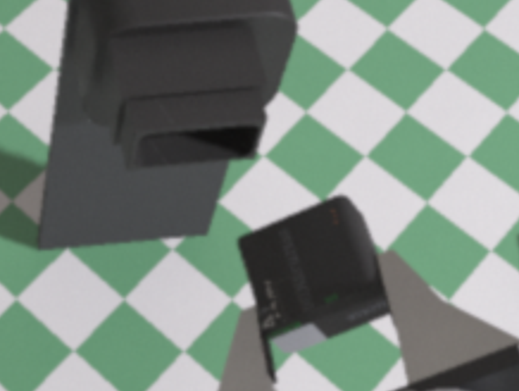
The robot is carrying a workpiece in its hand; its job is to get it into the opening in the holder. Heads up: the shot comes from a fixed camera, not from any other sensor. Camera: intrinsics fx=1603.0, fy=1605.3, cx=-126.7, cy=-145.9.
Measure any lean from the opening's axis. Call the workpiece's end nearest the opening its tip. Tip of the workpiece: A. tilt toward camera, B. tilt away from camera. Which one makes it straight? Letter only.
A
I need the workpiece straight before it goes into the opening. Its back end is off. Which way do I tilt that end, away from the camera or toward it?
Away from the camera.
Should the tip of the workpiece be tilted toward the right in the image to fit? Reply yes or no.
yes
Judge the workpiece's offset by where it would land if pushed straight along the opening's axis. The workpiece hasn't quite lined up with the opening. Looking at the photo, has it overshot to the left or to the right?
It has overshot to the right.
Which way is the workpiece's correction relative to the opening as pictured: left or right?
Left
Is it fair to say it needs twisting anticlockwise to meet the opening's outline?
No
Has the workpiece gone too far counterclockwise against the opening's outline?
Yes
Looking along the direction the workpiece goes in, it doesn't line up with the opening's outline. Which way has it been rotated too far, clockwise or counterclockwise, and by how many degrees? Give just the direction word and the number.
counterclockwise 31.3
